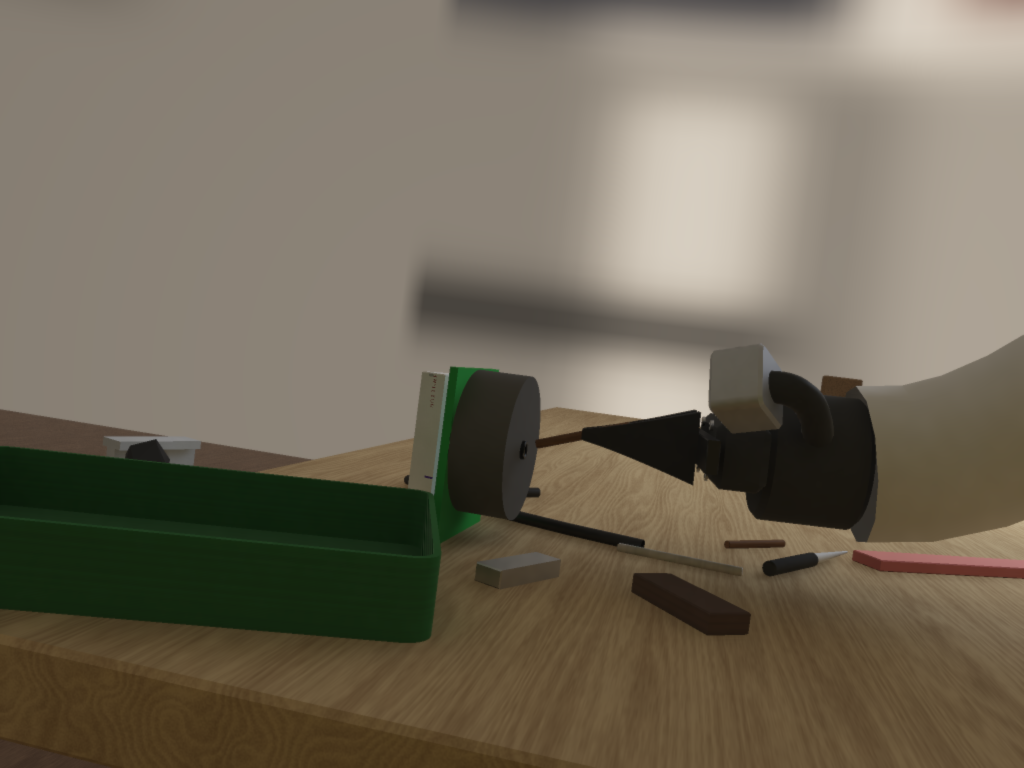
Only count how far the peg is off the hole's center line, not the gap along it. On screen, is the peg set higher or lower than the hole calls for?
higher
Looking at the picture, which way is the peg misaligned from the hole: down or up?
Up
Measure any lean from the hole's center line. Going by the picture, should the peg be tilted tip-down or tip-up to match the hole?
tip-up
